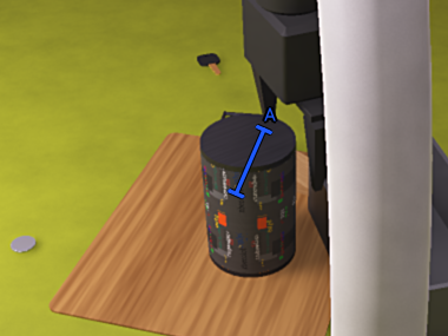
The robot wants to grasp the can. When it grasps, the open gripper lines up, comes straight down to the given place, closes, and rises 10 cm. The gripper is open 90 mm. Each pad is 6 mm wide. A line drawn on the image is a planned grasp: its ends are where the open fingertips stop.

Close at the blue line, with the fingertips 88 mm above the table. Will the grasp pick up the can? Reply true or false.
true
